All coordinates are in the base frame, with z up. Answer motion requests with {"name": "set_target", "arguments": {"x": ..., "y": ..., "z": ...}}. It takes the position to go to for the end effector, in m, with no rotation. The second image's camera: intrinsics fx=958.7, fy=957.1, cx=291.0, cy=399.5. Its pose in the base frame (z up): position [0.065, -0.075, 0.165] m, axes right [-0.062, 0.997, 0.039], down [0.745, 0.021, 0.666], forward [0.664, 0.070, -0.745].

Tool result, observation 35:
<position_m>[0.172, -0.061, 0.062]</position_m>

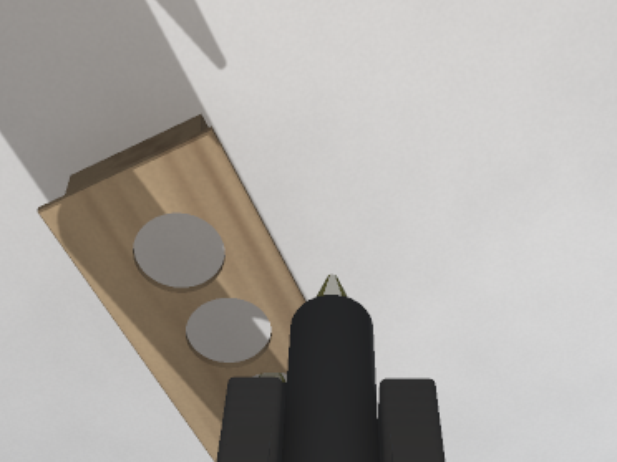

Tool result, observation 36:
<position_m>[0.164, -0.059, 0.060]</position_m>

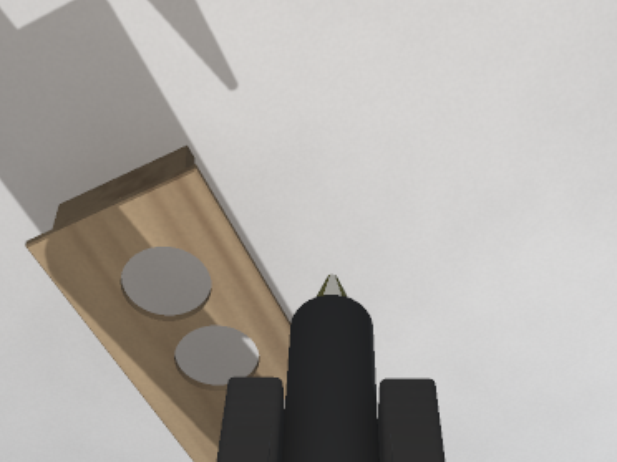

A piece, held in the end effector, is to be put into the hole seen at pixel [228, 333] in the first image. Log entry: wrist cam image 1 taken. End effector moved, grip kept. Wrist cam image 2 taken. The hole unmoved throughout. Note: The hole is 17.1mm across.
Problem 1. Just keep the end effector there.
{"name": "set_target", "arguments": {"x": 0.164, "y": -0.059, "z": 0.060}}
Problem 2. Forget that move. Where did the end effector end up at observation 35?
[0.172, -0.061, 0.062]
